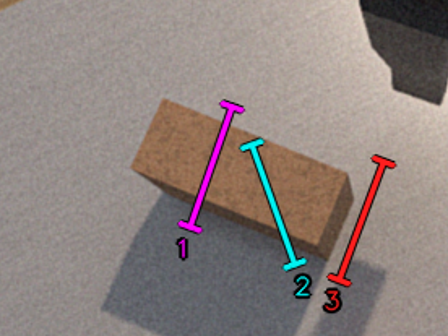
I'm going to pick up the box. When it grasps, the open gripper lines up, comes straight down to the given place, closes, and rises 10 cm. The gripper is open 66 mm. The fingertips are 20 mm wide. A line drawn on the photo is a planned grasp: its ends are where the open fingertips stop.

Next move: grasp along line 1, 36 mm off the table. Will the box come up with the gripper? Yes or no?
Yes
